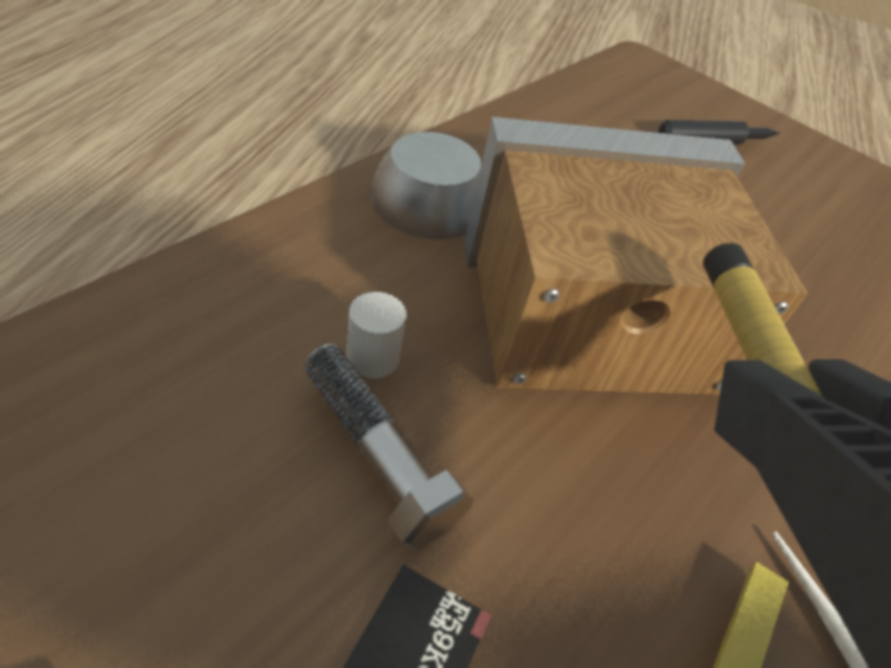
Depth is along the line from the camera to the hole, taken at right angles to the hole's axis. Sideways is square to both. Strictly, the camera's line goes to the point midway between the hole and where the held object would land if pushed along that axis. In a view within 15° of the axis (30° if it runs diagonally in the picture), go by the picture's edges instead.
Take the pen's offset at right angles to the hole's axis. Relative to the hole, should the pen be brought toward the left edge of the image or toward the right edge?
It should be brought toward the left edge.
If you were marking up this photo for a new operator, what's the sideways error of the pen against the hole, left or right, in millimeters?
Right, 23.1 mm
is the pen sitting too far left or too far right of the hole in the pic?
too far right
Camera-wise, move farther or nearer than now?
Farther
